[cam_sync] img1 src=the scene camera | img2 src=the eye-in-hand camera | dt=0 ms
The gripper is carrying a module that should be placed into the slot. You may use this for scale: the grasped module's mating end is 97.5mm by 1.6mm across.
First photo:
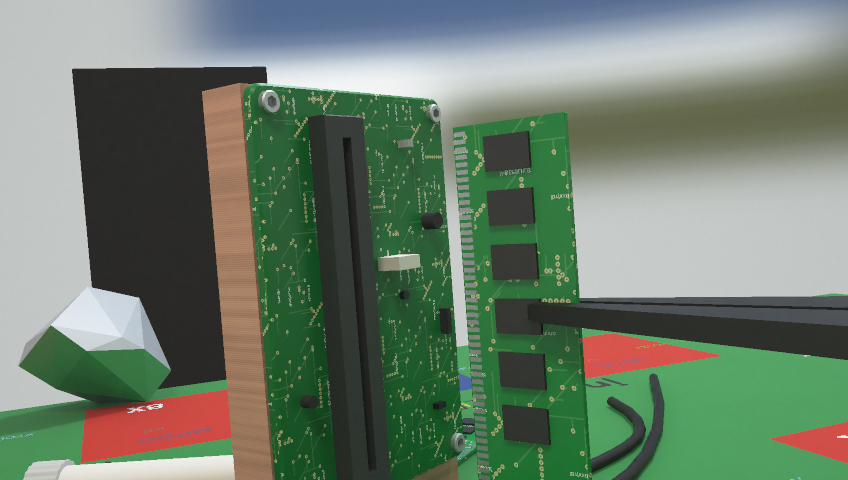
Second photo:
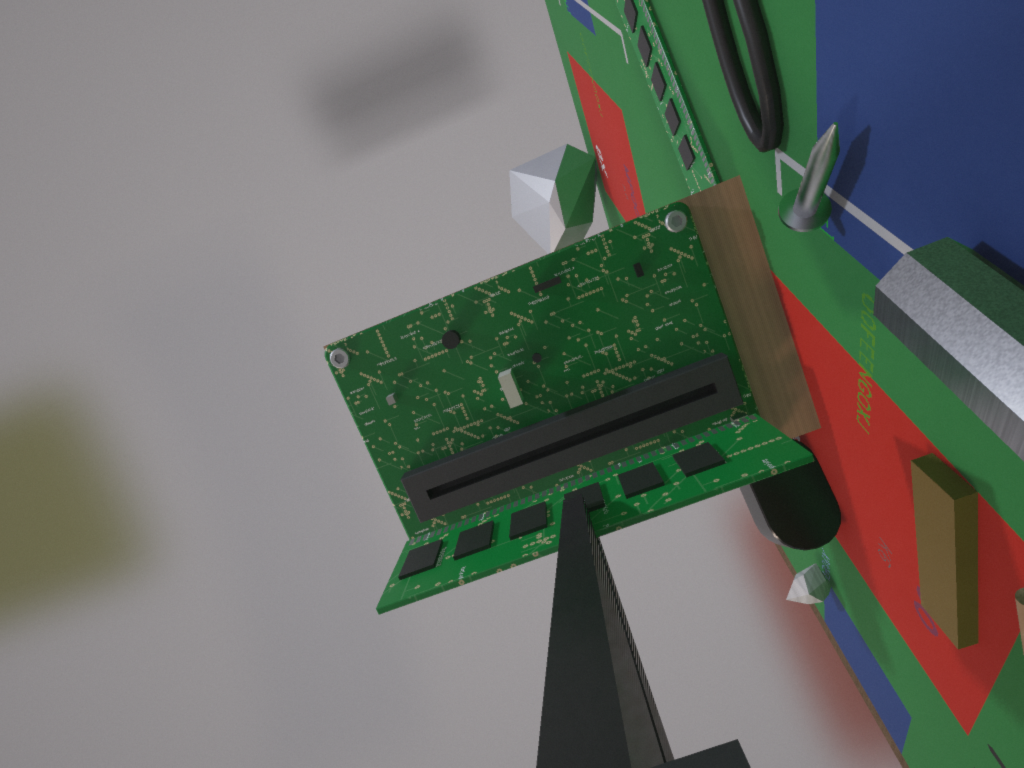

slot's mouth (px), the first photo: [359, 306]
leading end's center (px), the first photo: [467, 309]
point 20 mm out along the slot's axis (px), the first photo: [413, 306]
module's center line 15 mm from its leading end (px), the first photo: [515, 310]
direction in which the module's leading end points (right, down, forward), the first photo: [-0.79, 0.03, 0.61]
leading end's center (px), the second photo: [576, 481]
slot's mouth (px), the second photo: [568, 442]
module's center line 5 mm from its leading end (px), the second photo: [577, 488]
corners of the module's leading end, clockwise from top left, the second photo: [415, 537], [745, 416], [747, 422], [417, 542]
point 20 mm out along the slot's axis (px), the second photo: [571, 462]
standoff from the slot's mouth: 37.9 mm
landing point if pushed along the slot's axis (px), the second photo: [569, 440]
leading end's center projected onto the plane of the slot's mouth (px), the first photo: [361, 307]
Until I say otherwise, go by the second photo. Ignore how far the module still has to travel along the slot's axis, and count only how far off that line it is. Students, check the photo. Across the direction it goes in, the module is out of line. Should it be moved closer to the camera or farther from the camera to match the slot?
Farther
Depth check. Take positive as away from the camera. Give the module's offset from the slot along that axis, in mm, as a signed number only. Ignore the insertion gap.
-0.8
